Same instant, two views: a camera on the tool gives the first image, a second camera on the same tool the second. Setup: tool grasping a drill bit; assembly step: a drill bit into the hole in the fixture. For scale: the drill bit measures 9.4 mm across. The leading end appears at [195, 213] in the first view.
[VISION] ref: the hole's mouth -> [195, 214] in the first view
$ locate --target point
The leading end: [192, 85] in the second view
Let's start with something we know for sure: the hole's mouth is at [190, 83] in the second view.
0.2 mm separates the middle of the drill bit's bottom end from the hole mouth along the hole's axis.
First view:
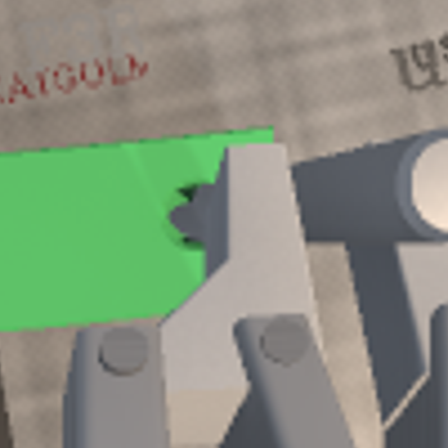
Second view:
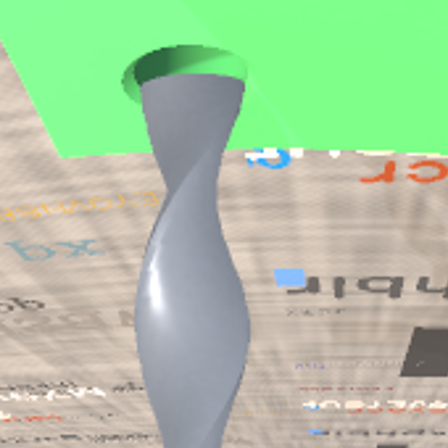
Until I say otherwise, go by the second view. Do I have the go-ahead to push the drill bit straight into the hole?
Yes. It's lined up and straight, so slide it straight in.
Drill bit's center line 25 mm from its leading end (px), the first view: [229, 210]
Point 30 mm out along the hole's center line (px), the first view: [239, 210]
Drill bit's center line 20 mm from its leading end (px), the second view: [192, 287]
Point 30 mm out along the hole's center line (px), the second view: [188, 403]
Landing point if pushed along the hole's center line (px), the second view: [192, 84]
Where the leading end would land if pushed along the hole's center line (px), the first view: [194, 213]
